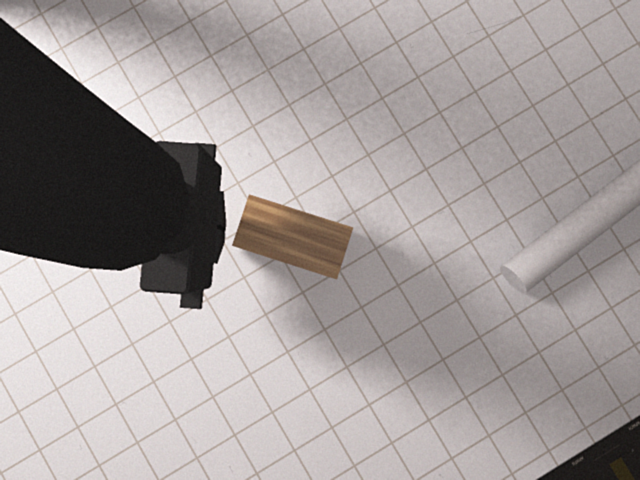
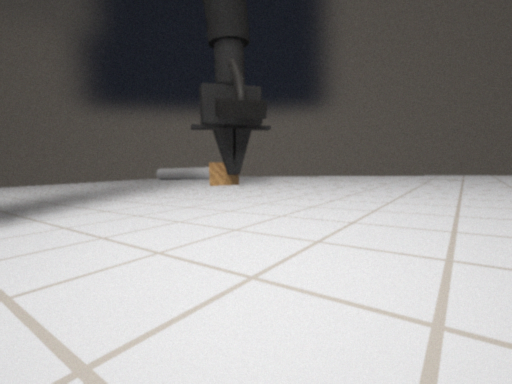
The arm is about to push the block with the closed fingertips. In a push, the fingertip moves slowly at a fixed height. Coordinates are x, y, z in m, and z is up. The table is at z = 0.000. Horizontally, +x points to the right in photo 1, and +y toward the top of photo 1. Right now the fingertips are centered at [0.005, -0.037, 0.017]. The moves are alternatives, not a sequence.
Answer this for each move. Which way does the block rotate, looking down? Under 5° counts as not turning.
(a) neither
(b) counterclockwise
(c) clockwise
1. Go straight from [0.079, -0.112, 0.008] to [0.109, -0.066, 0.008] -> b
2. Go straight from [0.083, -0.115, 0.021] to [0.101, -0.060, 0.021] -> b
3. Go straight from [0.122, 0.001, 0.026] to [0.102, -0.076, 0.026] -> c
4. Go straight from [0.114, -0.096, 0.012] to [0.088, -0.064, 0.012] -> b
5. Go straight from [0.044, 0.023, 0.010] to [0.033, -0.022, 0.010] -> b
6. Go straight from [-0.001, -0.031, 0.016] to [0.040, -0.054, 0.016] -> b
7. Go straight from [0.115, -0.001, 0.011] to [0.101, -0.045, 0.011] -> c
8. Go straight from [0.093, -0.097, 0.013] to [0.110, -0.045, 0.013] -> b
